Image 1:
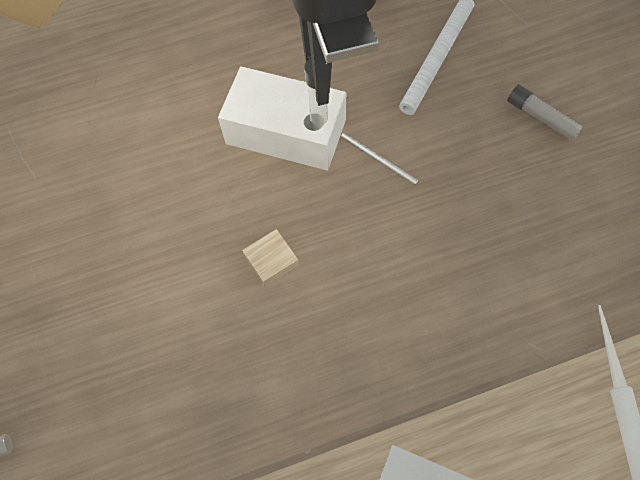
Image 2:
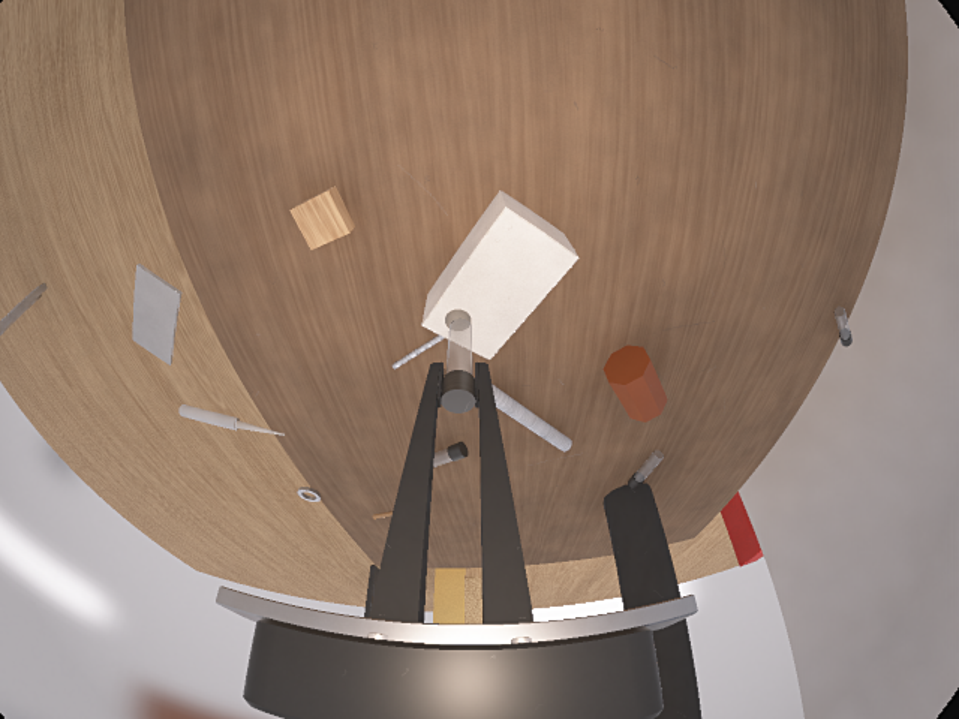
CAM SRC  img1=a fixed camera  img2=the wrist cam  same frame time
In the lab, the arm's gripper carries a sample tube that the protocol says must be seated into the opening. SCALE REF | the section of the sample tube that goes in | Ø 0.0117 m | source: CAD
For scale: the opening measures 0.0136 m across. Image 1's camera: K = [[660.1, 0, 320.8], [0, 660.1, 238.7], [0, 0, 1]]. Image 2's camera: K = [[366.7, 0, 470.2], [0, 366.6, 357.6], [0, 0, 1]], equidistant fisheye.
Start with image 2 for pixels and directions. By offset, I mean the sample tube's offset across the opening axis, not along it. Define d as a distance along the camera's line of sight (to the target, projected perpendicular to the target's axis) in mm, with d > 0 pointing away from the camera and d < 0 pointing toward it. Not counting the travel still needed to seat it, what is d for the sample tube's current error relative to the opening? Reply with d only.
3.9
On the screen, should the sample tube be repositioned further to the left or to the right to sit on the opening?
It should be repositioned further to the left.
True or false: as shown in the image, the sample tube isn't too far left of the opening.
True
